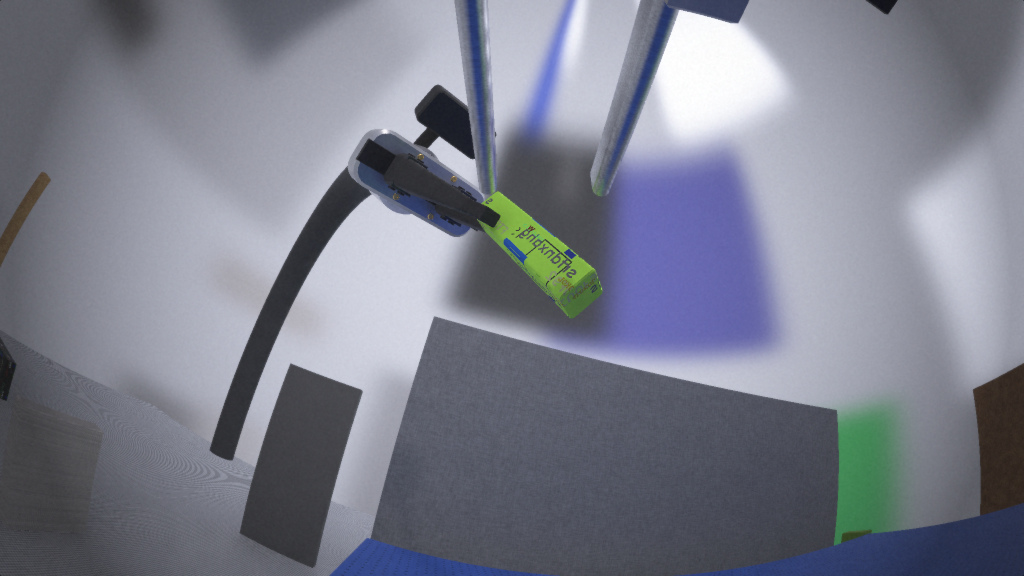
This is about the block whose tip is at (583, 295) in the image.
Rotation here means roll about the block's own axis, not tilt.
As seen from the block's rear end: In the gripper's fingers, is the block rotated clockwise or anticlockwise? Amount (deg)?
Anticlockwise, 19°
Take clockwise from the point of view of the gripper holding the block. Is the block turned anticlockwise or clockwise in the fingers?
Anticlockwise
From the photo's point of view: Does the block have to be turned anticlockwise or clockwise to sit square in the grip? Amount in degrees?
Anticlockwise, 19°
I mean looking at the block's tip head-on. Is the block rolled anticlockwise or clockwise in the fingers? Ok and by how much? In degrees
Clockwise, 19°
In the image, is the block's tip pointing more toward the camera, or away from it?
Toward
